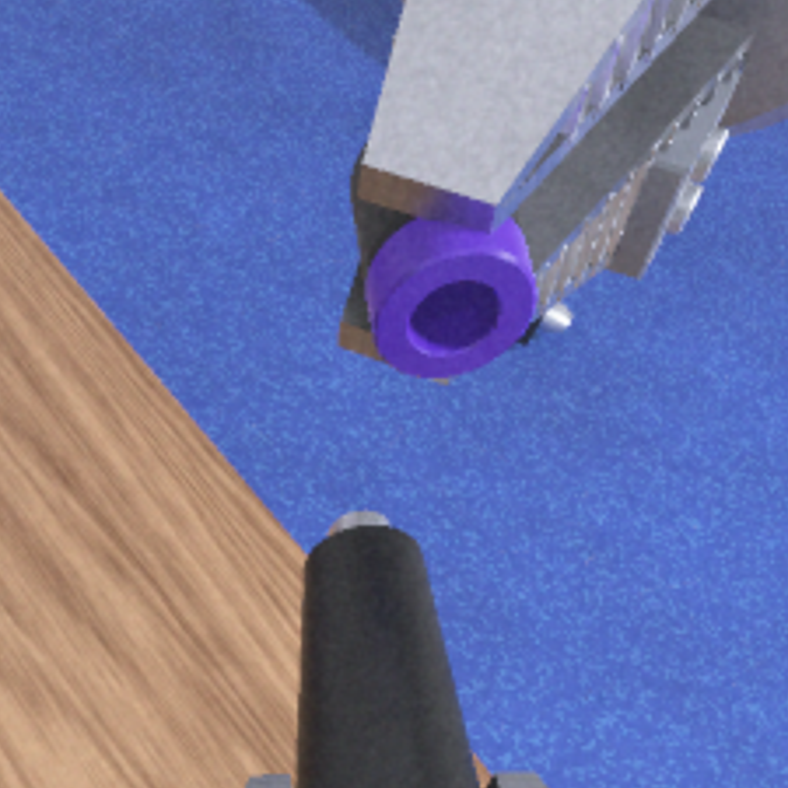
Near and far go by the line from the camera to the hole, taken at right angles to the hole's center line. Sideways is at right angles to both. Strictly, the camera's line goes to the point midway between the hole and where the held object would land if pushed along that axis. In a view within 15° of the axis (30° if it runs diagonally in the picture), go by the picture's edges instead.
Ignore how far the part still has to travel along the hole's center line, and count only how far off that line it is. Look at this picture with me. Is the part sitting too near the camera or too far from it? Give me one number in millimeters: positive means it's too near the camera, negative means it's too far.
-26.8 mm

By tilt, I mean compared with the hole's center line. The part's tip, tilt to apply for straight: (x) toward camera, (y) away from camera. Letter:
x

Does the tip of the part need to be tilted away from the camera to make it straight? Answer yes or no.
no

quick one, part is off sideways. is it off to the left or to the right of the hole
to the left

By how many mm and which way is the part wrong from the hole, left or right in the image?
13.0 mm left
